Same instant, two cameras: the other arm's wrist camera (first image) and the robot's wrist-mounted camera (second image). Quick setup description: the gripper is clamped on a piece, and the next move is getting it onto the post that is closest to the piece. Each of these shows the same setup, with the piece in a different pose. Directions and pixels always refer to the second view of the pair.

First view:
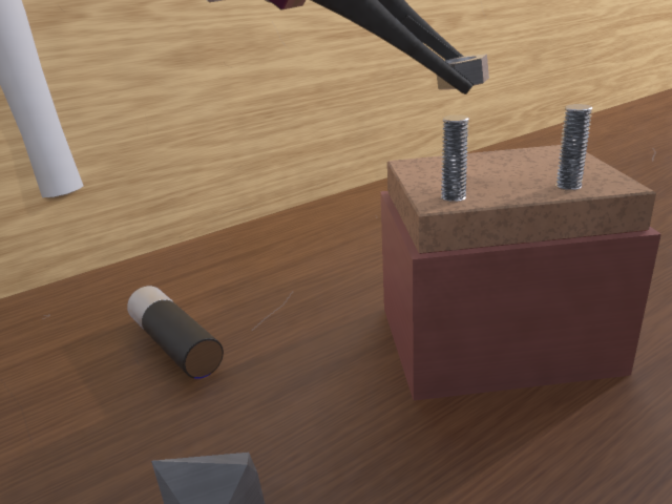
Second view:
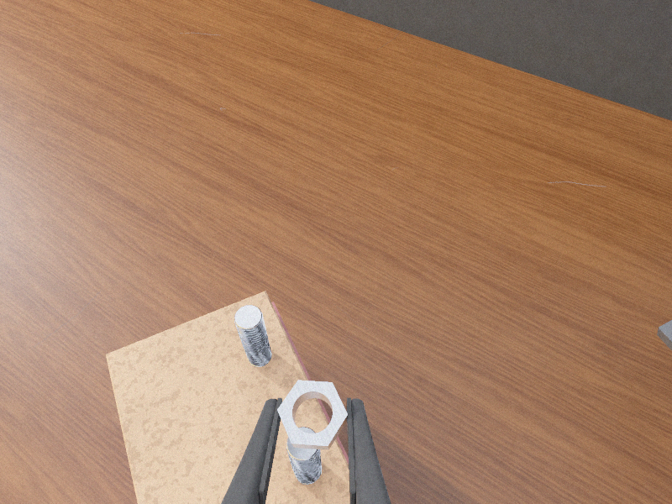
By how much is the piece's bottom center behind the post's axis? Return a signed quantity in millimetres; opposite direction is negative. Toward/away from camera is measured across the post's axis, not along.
2
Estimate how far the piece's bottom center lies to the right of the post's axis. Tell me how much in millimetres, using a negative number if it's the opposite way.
4
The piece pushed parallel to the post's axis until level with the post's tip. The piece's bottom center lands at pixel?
(315, 432)
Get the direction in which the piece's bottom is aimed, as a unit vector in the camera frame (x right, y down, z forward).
[0.02, 0.48, 0.88]

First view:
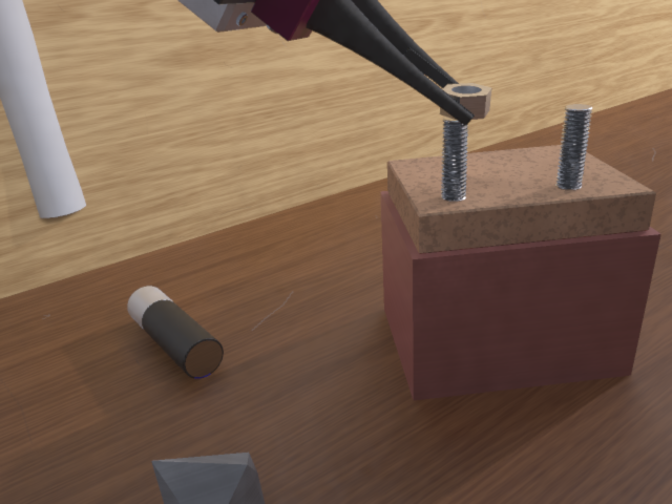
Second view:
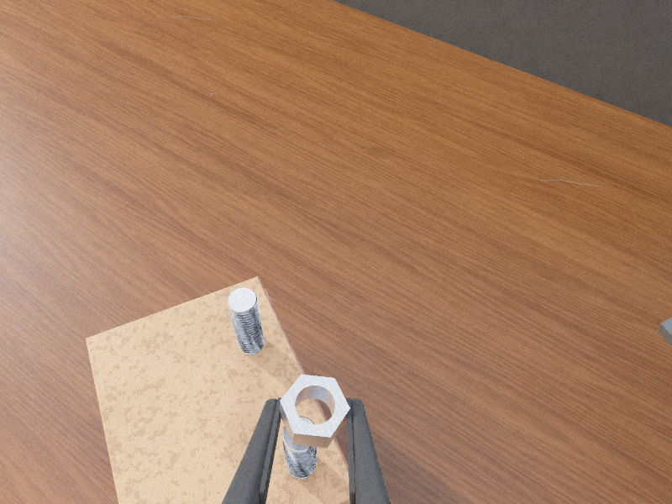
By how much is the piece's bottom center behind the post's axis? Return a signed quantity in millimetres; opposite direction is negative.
4
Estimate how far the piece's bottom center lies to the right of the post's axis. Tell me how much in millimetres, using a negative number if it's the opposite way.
4
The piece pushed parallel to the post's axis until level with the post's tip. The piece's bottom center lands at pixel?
(312, 419)
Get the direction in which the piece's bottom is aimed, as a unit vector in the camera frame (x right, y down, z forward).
[-0.12, 0.64, 0.76]

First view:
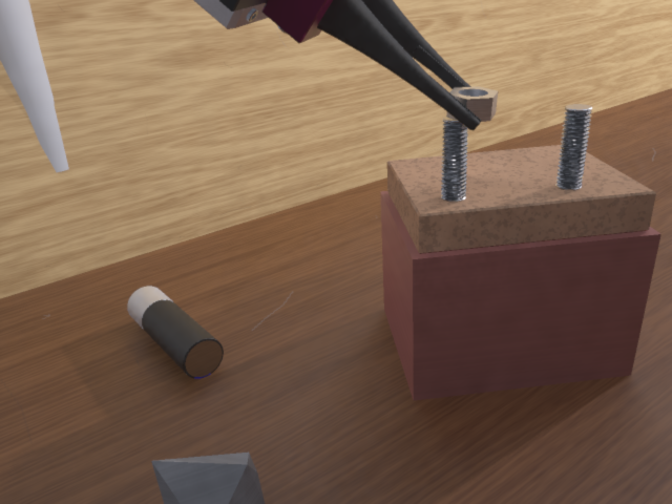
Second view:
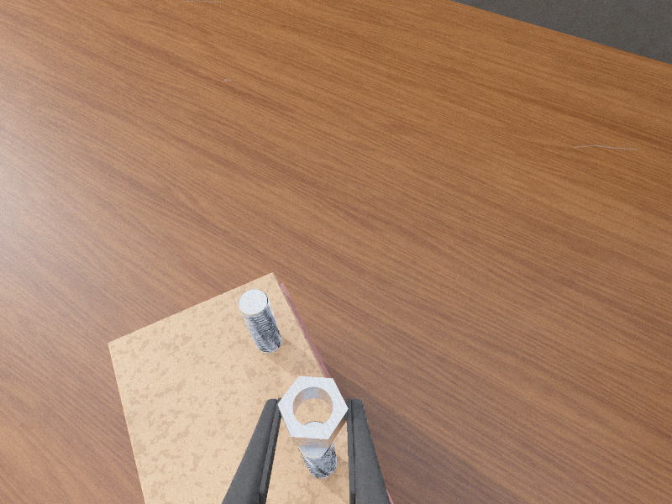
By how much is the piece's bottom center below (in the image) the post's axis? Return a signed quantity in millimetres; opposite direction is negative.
-6
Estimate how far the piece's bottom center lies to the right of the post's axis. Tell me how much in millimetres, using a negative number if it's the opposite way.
0
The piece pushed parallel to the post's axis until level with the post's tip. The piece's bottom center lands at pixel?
(314, 417)
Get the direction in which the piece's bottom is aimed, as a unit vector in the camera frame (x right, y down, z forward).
[0.00, 0.60, 0.80]

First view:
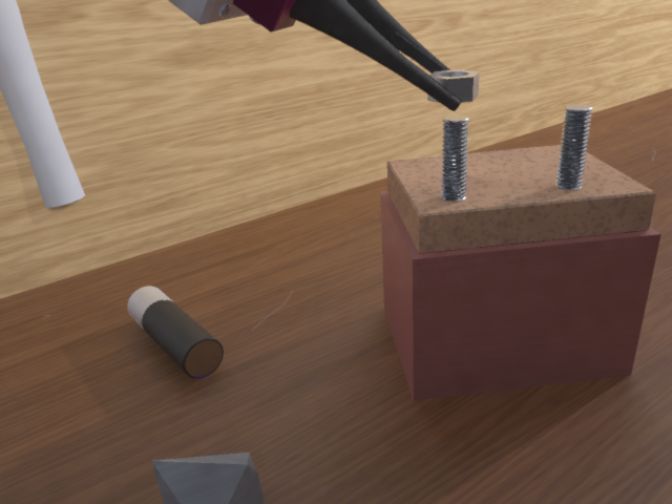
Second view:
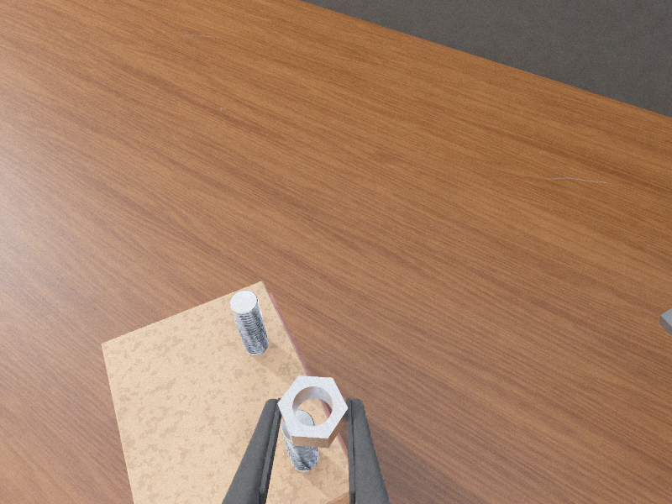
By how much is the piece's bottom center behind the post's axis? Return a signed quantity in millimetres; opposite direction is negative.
-1
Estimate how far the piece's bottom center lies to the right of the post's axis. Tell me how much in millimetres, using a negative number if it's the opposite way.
5
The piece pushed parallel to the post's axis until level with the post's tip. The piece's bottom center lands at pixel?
(315, 426)
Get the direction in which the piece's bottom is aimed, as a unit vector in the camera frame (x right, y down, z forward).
[0.01, 0.62, 0.79]
